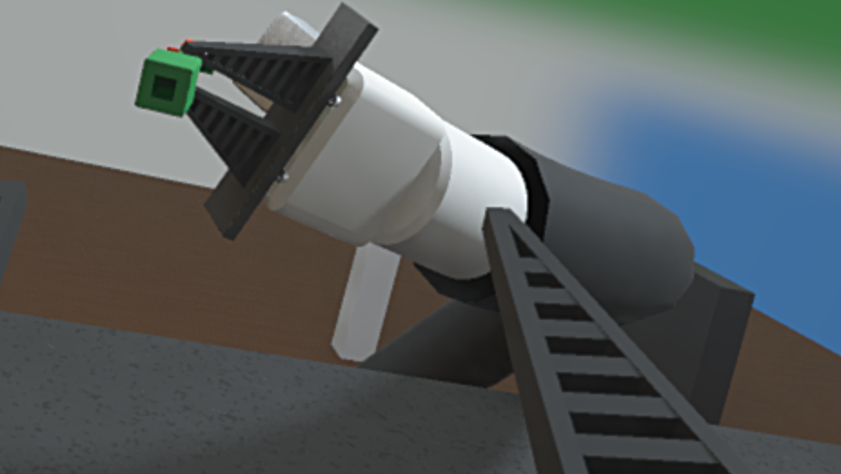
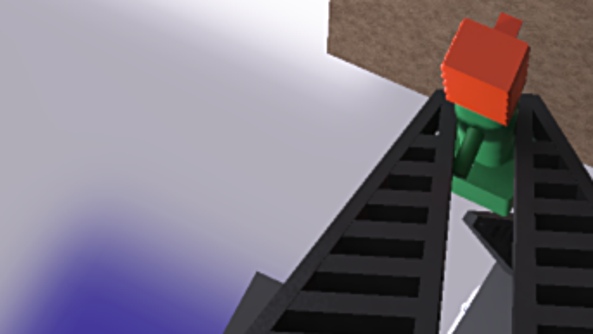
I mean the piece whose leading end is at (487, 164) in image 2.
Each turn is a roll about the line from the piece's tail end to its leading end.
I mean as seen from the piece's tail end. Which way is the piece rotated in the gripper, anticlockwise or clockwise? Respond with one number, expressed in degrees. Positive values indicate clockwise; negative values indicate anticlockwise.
21

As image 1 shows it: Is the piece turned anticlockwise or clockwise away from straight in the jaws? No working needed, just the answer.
anticlockwise

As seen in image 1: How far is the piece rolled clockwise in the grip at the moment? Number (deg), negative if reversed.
-21

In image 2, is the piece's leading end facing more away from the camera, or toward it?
away
